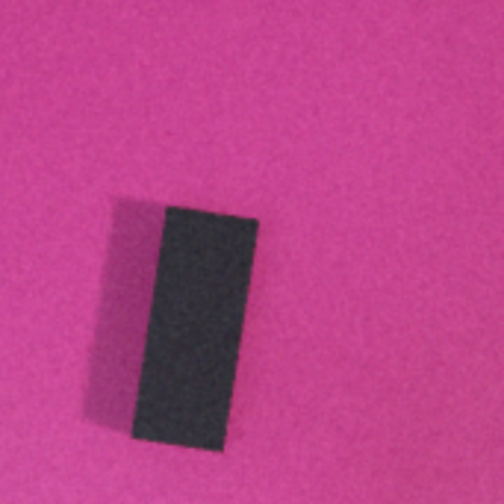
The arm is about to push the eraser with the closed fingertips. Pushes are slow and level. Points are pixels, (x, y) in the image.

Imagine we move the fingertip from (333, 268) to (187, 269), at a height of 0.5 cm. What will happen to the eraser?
It slides, and turns counterclockwise by about 40° (seen from above).
